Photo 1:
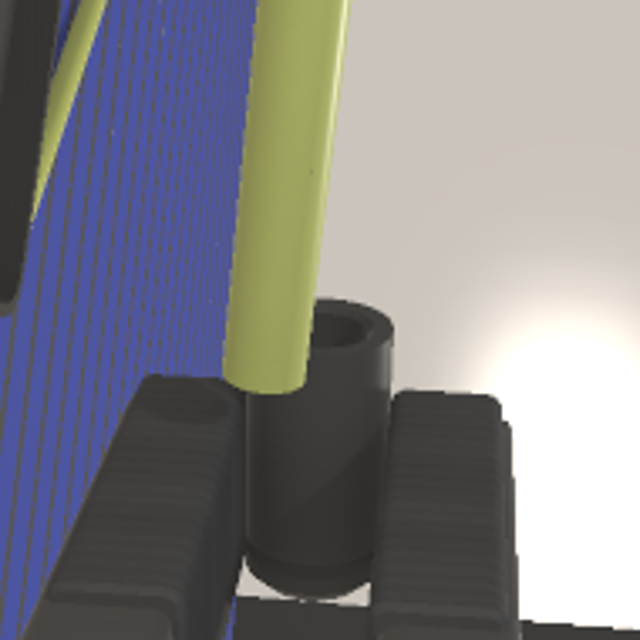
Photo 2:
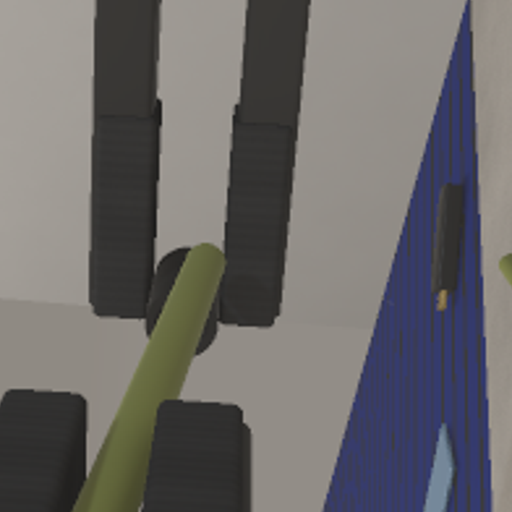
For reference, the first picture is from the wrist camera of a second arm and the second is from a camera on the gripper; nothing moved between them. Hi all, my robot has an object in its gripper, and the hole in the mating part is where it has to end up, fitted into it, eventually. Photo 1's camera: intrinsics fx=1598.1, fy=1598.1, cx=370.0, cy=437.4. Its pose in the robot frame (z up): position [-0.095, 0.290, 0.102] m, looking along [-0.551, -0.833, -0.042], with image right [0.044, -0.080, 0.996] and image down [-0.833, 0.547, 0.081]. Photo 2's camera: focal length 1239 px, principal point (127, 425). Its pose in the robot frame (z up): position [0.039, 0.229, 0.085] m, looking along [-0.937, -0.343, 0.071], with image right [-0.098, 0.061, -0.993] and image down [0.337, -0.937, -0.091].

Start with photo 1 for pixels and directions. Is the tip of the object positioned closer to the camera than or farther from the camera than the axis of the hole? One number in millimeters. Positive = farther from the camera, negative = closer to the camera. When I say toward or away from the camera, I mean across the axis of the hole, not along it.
-10.9
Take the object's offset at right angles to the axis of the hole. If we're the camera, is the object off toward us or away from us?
toward us
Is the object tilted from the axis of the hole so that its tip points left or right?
left
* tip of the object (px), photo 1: (263, 375)
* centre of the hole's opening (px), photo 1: (320, 325)
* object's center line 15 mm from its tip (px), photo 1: (283, 188)
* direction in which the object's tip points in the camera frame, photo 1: [-0.13, 0.88, 0.46]
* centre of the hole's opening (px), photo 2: (181, 324)
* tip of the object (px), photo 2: (205, 262)
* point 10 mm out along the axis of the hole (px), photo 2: (178, 347)
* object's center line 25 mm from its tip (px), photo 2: (184, 315)
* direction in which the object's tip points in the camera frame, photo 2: [0.18, -0.43, 0.89]
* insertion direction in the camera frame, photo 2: [0.09, -0.44, 0.89]
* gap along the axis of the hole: 0.4 mm
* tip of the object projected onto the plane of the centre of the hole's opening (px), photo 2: (206, 261)
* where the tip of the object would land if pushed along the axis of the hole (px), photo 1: (263, 380)
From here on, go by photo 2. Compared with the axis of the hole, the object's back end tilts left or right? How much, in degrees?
5° left
